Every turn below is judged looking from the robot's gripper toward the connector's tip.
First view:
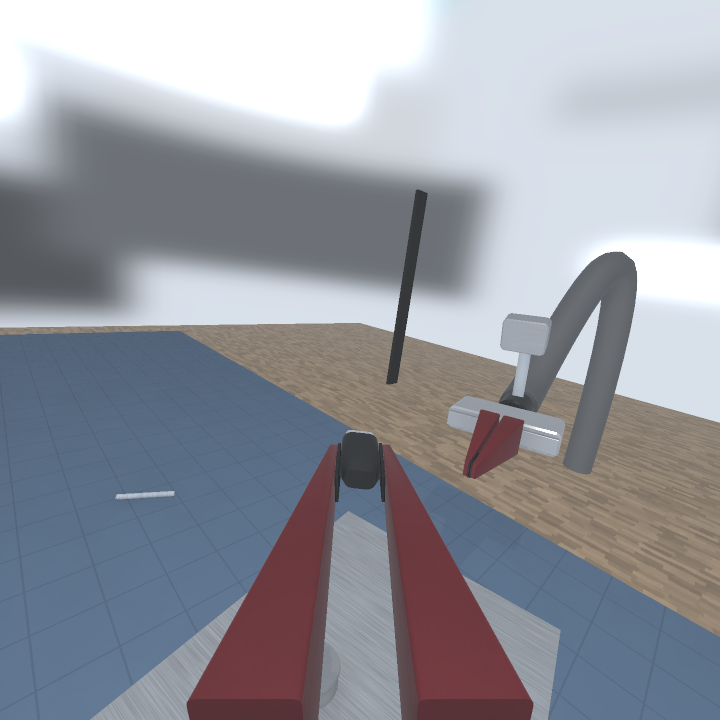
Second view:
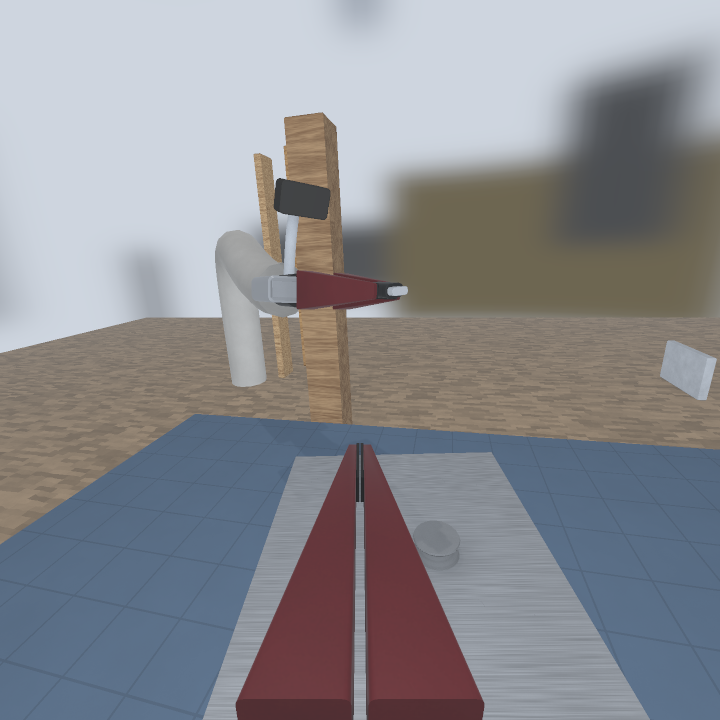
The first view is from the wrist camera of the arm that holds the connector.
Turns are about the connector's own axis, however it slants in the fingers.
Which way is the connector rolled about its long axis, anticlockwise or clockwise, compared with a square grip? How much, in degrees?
Clockwise, 7°
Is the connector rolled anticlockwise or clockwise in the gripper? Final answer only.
Clockwise
